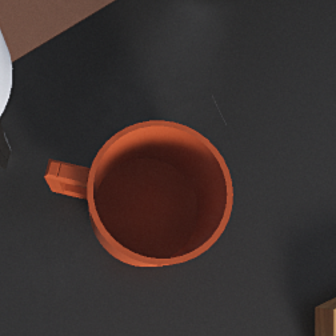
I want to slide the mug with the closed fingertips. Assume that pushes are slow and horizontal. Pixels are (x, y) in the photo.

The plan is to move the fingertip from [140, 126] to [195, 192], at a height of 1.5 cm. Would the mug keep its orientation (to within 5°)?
No
